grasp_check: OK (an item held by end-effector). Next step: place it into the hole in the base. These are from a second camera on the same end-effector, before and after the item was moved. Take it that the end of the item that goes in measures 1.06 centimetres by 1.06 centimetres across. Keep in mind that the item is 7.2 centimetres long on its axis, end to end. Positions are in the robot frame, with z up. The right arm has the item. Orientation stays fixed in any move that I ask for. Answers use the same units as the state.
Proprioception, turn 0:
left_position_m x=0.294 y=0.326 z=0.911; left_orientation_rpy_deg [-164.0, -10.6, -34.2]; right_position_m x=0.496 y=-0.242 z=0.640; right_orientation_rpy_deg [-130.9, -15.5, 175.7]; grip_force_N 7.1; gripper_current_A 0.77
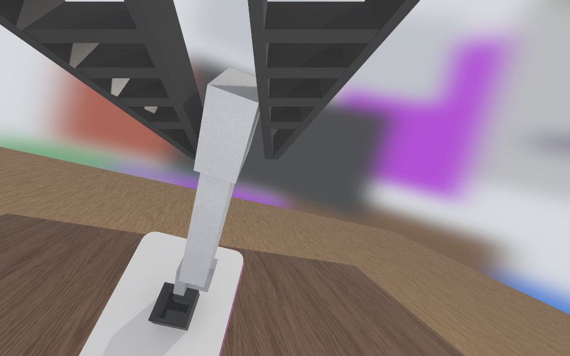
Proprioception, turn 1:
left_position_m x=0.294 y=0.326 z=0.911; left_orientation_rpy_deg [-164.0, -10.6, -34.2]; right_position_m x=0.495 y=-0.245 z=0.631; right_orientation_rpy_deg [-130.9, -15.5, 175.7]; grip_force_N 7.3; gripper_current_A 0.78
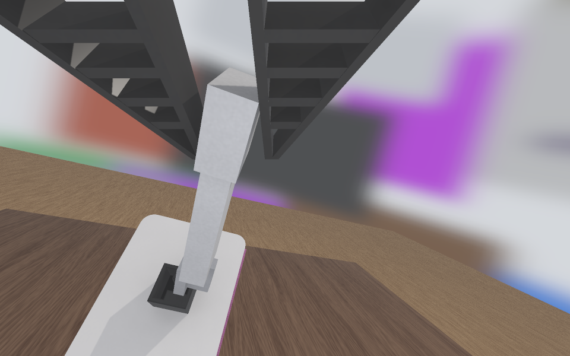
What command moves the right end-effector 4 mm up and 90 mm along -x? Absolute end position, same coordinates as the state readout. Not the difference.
x=0.405 y=-0.245 z=0.635
